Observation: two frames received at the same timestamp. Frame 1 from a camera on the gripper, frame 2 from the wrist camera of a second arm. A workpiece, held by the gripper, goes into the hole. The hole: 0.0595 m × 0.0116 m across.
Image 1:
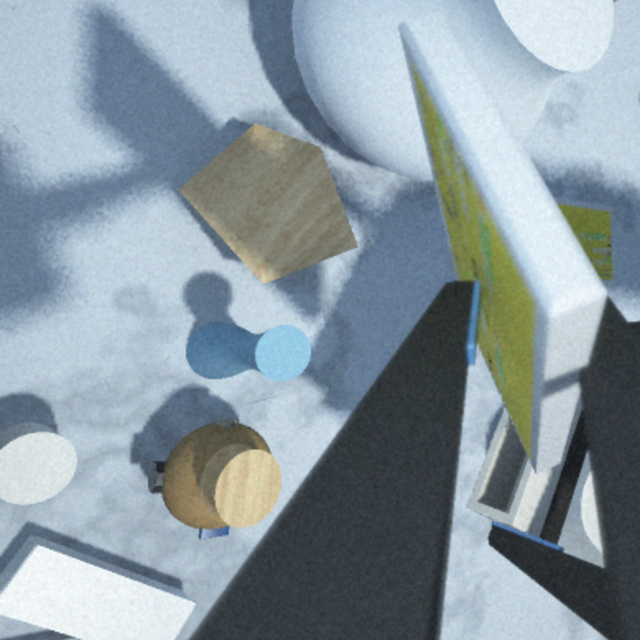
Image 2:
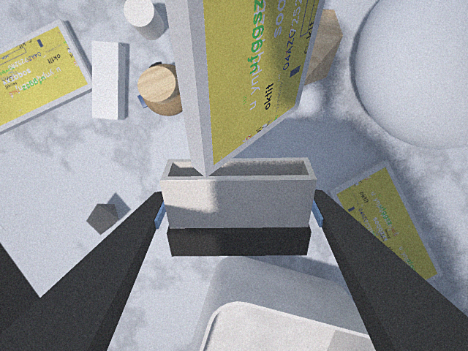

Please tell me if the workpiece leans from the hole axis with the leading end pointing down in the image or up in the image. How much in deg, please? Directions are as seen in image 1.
Up, 4°

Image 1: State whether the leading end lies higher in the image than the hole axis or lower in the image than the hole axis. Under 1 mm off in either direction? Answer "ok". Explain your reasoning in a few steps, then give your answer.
Leading end at (509, 386), hole at (525, 417)
Gap along the axis ≈ 13.7 mm
Pushed straight in, it lands at (522, 400)
Its miss has a component of 17.0 px up in the image
Scale that way ≈ 2.92 px/mm
Offset = 17.0 / 2.92 = 5.8 mm
Answer: Higher

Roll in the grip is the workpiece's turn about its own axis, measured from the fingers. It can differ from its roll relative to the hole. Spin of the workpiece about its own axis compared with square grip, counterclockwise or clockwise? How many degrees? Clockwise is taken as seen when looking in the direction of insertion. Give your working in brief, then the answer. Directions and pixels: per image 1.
Across its leading end, its midline runs from (501, 390) to (517, 383)
Square in the fingers, that would run from (500, 387) to (518, 386)
So it's rolled about 24° counterclockwise
Answer: Counterclockwise, 24°

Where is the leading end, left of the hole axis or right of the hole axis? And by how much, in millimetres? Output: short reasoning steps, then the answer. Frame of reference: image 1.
Leading end at (509, 386), hole at (525, 417)
Gap along the axis ≈ 13.7 mm
Pushed straight in, it lands at (522, 400)
Its miss has a component of 3.0 px left
Scale that way ≈ 2.87 px/mm
Offset = 3.0 / 2.87 = 1.0 mm
Answer: Left, 1.0 mm

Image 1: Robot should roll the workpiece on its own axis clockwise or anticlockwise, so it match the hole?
clockwise

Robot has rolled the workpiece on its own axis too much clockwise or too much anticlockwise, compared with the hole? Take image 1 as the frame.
anticlockwise

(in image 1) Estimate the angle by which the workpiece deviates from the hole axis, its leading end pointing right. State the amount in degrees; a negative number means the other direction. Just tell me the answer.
-17

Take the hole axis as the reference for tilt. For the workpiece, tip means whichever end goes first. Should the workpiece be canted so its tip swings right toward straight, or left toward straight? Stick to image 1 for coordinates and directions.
Right
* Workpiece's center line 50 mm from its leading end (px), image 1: (505, 330)
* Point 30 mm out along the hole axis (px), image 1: (495, 386)
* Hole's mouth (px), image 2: (237, 168)
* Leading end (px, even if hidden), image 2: (249, 136)
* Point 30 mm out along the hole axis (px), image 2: (237, 101)
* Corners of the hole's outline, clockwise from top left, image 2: (172, 161), (303, 160), (308, 174), (167, 176)
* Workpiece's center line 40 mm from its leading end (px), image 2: (257, 42)
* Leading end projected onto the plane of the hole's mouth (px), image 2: (249, 164)

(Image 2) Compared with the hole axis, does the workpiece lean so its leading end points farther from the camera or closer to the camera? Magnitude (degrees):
Farther, 17°

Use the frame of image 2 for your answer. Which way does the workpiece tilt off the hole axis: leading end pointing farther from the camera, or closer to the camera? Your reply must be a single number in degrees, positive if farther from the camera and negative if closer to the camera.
17

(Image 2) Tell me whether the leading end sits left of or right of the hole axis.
Right

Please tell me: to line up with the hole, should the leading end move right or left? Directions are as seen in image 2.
Left
